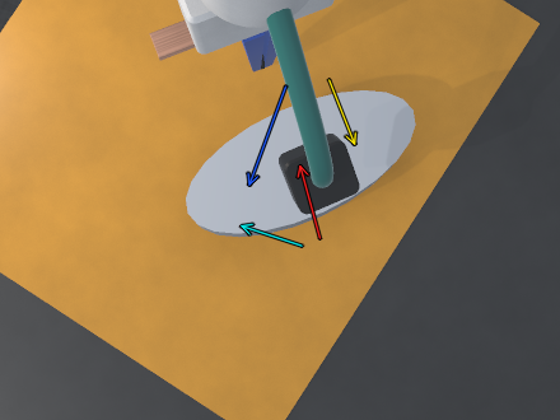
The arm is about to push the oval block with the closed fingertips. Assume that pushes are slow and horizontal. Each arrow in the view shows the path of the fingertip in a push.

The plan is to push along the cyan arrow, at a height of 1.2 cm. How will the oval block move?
It slides, and turns clockwise by about 10° (seen from above).
